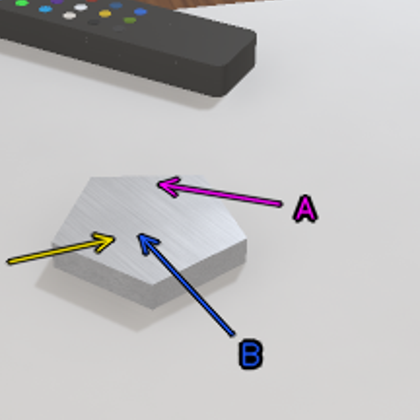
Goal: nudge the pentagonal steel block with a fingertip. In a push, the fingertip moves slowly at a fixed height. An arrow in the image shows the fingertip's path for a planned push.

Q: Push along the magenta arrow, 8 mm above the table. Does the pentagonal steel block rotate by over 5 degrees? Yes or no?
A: Yes
